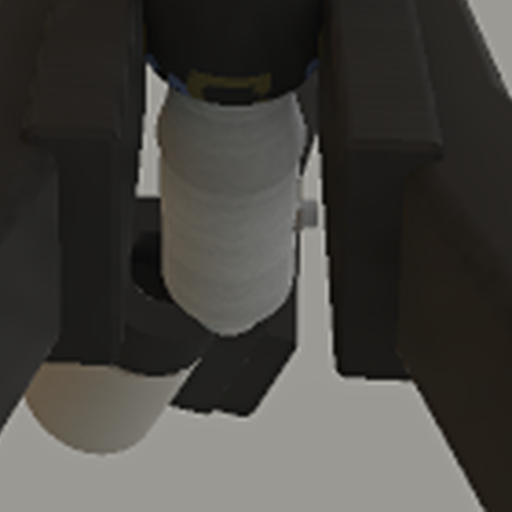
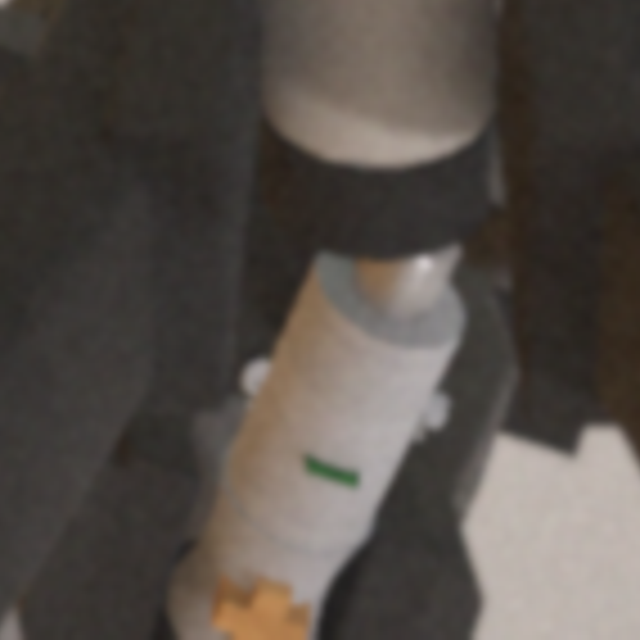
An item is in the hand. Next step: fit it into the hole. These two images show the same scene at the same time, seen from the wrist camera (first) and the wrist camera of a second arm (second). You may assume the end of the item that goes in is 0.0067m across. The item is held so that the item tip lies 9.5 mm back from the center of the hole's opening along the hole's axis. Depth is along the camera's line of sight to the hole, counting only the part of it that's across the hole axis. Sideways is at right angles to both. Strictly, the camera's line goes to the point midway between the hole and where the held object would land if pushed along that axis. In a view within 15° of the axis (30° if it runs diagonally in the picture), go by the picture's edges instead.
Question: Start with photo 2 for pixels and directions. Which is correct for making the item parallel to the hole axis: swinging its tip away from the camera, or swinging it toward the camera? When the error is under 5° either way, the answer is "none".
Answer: none
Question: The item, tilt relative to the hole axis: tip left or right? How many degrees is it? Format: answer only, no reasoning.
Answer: 20° right
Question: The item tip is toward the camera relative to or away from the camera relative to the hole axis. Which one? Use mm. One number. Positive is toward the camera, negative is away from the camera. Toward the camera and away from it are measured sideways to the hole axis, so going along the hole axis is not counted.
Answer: -8.9
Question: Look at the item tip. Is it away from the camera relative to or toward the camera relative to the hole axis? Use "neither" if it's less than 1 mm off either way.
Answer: away
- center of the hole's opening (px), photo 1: (163, 266)
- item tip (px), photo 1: (227, 303)
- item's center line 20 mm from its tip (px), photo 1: (229, 173)
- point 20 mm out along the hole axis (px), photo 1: (235, 151)
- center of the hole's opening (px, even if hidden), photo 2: (375, 191)
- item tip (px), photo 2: (418, 231)
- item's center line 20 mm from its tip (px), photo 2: (324, 432)
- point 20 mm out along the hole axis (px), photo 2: (373, 427)
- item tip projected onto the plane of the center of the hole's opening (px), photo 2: (420, 120)
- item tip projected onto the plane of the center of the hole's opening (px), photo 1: (192, 354)
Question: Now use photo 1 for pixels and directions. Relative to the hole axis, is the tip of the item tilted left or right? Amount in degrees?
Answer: 18° right
